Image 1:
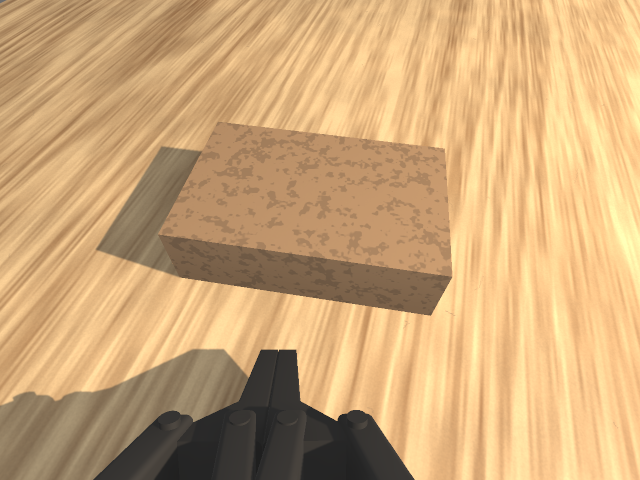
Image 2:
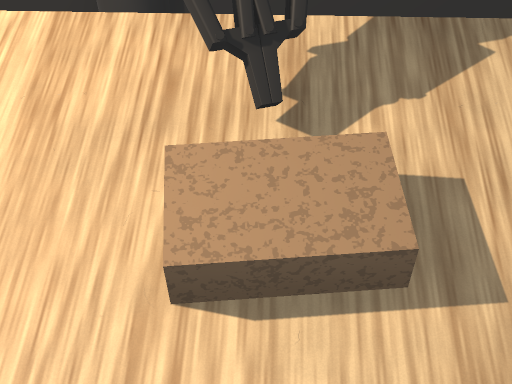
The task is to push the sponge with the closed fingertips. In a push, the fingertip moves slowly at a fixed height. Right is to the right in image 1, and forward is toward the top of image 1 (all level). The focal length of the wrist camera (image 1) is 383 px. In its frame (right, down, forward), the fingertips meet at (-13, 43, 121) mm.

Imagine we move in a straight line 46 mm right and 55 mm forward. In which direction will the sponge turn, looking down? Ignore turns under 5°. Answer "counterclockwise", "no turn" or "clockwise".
counterclockwise
